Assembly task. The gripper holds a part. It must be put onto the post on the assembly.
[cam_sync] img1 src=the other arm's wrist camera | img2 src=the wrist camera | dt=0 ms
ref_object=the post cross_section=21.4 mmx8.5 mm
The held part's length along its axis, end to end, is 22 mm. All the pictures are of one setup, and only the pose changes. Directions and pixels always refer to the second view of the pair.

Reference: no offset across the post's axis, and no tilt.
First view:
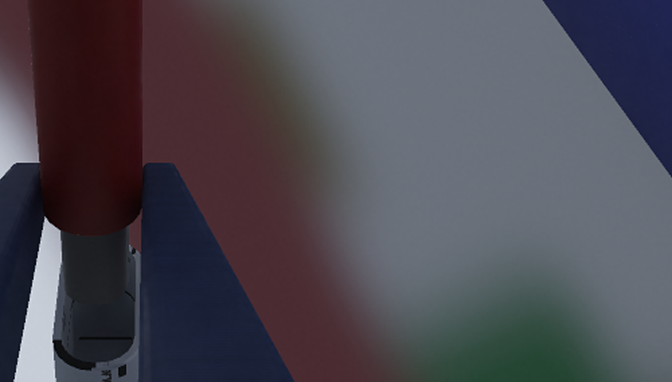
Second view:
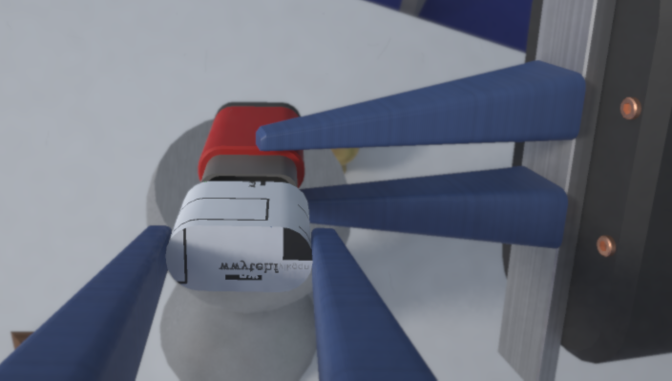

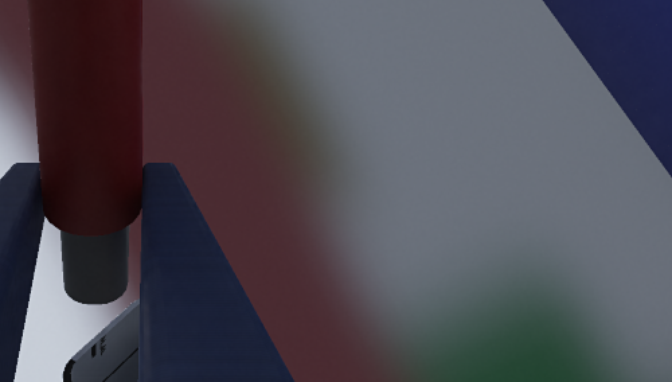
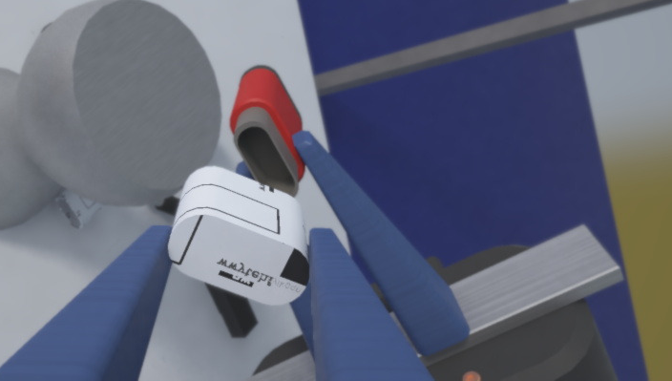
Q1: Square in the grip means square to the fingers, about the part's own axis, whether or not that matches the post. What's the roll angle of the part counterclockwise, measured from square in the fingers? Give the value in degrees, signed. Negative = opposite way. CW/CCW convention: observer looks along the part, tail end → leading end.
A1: -23
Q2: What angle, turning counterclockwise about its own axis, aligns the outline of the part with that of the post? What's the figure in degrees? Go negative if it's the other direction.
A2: -37
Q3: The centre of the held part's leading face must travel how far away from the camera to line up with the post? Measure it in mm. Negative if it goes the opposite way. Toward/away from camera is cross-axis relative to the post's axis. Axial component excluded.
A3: -3.1
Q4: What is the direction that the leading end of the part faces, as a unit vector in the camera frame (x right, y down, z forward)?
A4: [-0.01, -0.36, 0.93]
